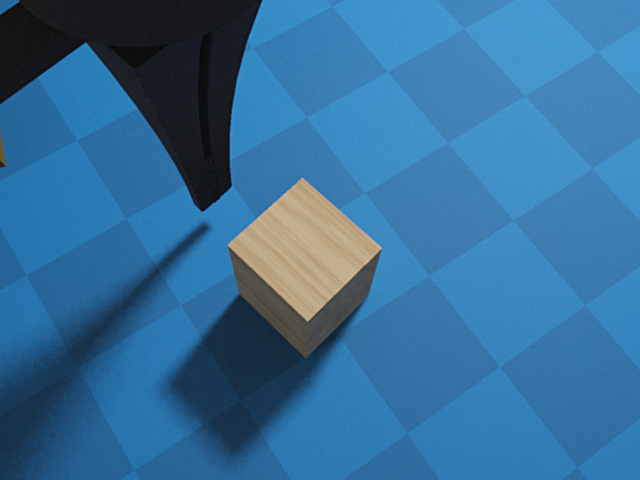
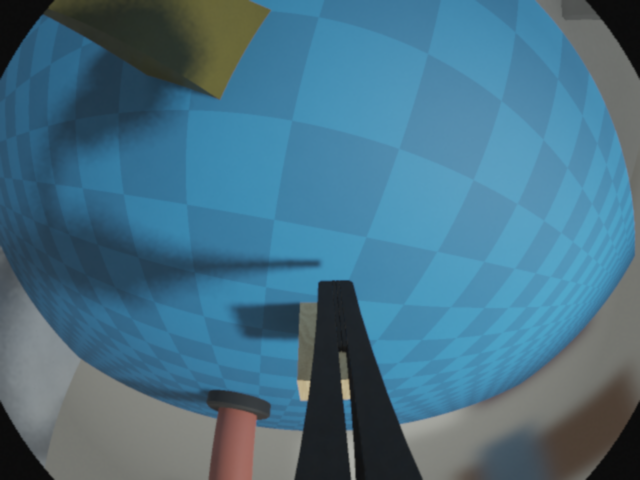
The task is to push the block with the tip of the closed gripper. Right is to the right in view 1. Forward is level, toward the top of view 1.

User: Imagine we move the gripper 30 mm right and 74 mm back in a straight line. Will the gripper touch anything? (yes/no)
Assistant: yes
